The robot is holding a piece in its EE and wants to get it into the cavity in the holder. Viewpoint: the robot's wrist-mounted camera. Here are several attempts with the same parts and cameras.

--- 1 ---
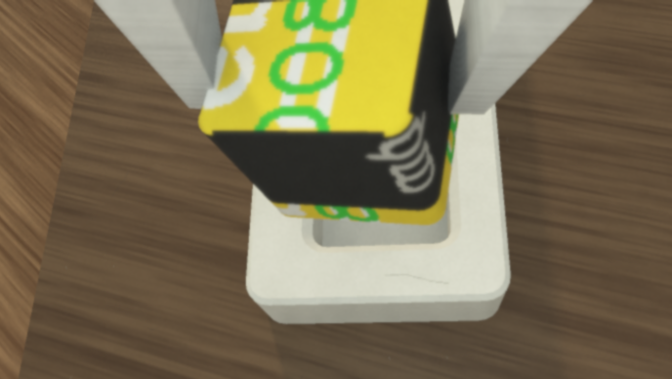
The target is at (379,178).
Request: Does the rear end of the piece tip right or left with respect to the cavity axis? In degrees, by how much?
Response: 9.8° left
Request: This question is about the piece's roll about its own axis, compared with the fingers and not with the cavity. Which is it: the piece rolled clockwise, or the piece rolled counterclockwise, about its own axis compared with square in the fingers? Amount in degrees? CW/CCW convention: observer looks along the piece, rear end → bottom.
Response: 10.3° clockwise
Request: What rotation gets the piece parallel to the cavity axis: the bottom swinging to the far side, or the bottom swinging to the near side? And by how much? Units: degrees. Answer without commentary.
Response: 2.0° to the far side
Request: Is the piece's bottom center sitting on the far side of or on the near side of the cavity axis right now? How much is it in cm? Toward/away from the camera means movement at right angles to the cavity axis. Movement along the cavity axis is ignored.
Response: 0.79 cm to the near side
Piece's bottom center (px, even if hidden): (370,143)
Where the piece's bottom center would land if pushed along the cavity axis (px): (381,212)
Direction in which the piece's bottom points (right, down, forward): [0.30, 0.35, 0.89]
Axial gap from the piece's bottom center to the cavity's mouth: 2.79 cm

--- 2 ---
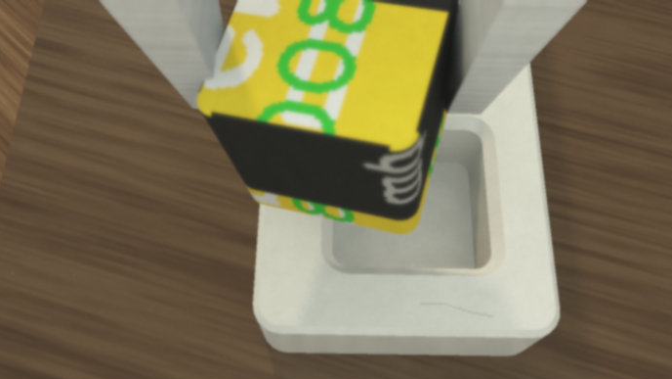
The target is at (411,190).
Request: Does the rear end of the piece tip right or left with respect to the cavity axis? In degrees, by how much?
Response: 7.6° left
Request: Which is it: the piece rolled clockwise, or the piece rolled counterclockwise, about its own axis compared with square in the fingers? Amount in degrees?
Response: 15.2° clockwise
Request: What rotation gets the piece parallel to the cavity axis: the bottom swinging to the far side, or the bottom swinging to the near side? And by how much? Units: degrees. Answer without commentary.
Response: 2.1° to the near side
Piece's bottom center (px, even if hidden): (352,144)
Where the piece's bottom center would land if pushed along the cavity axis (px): (350,180)
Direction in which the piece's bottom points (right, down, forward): [0.12, 0.35, 0.93]
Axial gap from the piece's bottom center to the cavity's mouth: 1.30 cm

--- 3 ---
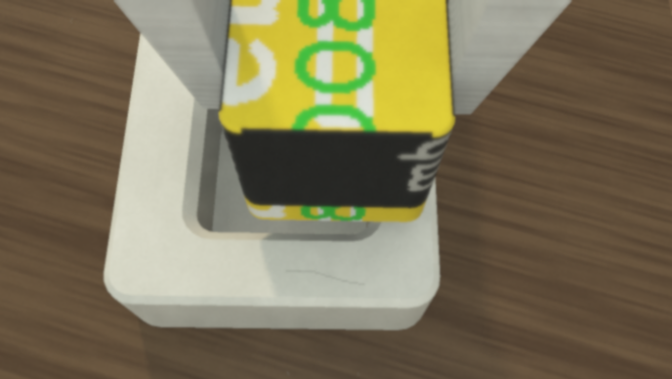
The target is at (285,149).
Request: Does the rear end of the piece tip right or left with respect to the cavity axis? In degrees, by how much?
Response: 0.0°
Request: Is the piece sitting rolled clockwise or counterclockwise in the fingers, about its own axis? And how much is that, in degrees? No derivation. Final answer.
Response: 0.0°
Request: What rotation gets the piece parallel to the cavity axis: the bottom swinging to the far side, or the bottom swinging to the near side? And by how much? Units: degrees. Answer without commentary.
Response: 0.0°
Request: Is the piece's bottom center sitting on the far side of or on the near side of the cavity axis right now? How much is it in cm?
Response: 0.09 cm to the near side
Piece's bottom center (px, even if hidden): (336,143)
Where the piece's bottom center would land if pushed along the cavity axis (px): (336,151)
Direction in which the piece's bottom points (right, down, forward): [-0.02, 0.34, 0.94]
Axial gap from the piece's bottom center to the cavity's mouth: 0.26 cm

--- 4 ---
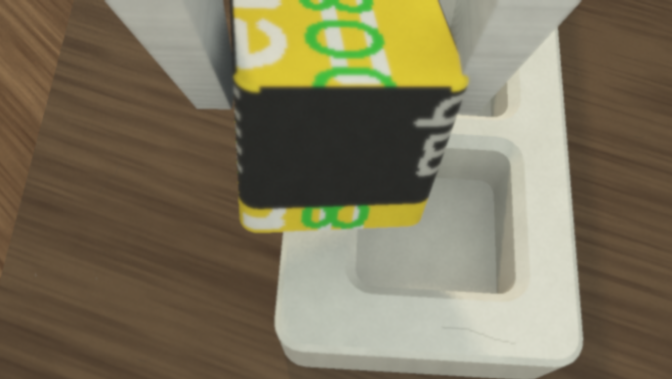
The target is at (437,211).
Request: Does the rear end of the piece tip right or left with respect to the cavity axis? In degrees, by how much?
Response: 2.2° right
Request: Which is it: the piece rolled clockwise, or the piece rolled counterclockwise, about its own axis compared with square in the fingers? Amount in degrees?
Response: 8.2° counterclockwise
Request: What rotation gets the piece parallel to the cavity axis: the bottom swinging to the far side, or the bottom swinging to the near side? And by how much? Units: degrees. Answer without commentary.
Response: 16.4° to the far side
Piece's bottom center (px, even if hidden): (324,162)
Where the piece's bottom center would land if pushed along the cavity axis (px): (324,198)
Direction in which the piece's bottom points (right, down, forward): [-0.11, 0.58, 0.81]
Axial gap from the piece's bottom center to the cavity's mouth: 1.38 cm

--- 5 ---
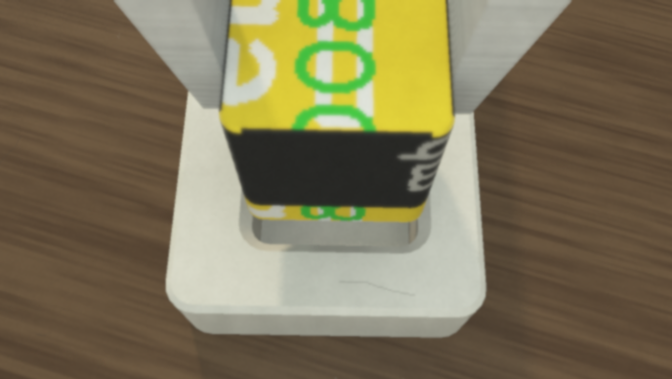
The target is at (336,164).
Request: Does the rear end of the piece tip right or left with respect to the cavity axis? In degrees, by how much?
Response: 0.0°
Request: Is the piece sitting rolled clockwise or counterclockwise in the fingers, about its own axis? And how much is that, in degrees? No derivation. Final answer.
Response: 0.0°
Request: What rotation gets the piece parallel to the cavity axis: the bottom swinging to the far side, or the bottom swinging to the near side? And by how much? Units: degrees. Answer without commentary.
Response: 0.0°
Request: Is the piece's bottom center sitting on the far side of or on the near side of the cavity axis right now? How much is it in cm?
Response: 0.00 cm
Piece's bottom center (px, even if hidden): (336,143)
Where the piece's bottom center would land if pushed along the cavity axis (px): (336,164)
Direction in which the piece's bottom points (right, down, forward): [-0.02, 0.34, 0.94]
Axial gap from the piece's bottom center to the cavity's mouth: 0.74 cm

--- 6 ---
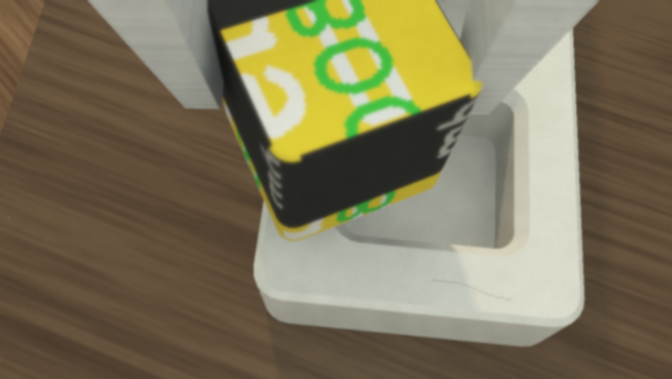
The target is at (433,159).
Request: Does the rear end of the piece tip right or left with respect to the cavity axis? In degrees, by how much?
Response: 2.8° right
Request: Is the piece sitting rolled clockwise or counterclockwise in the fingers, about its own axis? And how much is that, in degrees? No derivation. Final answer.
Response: 24.9° counterclockwise
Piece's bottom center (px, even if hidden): (330,143)
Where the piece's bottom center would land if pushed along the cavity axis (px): (330,154)
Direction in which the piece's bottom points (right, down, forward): [-0.07, 0.34, 0.94]
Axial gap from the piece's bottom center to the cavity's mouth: 0.36 cm

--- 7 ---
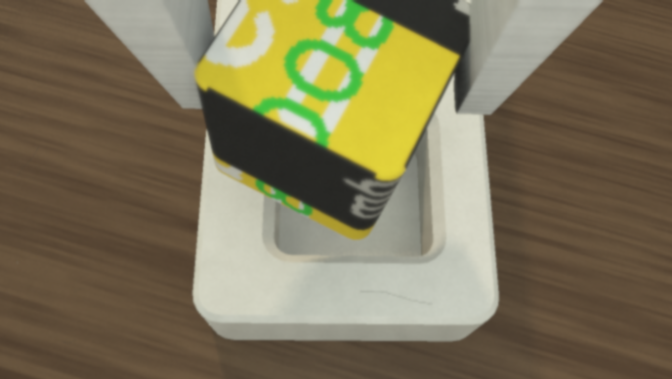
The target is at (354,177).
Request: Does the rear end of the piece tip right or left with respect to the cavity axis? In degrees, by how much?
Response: 4.5° right
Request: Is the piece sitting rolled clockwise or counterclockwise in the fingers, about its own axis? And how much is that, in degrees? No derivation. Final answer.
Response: 25.6° clockwise
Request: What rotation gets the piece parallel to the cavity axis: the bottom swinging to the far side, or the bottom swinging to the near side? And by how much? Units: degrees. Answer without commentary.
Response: 3.5° to the near side
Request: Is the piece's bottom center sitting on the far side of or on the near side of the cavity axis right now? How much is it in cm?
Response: 0.13 cm to the far side
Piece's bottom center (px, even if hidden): (324,136)
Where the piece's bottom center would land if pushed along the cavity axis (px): (324,168)
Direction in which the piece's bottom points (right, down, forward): [-0.11, 0.26, 0.96]
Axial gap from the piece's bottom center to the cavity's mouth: 1.18 cm

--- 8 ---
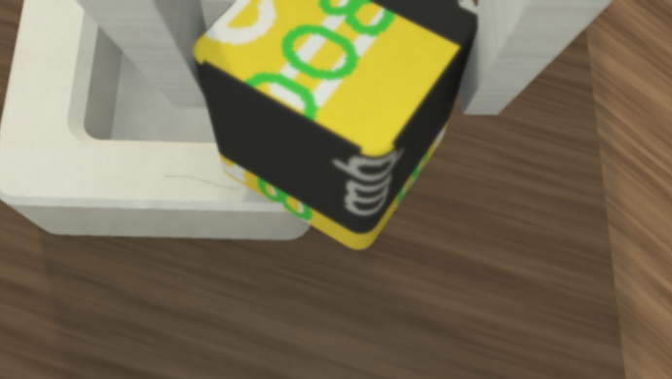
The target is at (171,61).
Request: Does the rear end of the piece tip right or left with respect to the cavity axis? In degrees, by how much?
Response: 2.5° right
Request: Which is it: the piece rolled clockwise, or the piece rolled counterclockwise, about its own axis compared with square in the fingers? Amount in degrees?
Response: 31.5° clockwise
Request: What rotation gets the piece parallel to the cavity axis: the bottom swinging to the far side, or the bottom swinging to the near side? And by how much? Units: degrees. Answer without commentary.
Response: 7.8° to the far side
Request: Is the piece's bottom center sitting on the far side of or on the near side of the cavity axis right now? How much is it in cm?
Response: 2.39 cm to the near side
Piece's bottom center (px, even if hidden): (335,149)
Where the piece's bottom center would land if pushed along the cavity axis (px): (334,156)
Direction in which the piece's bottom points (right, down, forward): [-0.05, 0.41, 0.91]
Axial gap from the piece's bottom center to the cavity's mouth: 0.26 cm
